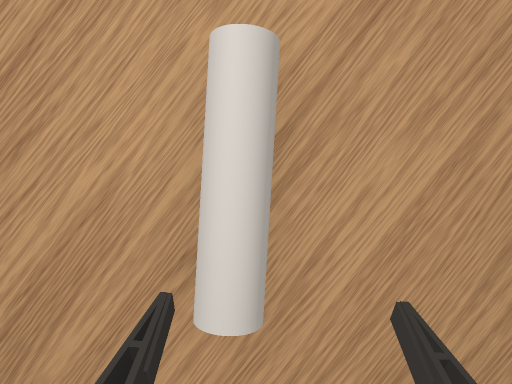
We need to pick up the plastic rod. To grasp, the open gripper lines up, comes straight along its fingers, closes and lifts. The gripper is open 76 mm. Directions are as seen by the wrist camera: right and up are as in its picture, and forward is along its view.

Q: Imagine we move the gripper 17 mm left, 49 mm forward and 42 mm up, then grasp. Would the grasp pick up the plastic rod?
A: Yes

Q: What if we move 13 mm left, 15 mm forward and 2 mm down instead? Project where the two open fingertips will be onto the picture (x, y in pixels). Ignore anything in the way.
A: (151, 293) and (343, 301)

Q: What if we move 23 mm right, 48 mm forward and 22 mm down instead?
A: (244, 314) and (397, 319)

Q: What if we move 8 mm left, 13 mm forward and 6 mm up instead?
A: (163, 274) and (358, 281)

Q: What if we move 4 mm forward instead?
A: (176, 297) and (387, 305)

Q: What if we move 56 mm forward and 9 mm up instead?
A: (201, 247) and (347, 253)

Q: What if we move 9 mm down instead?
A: (173, 326) and (392, 335)
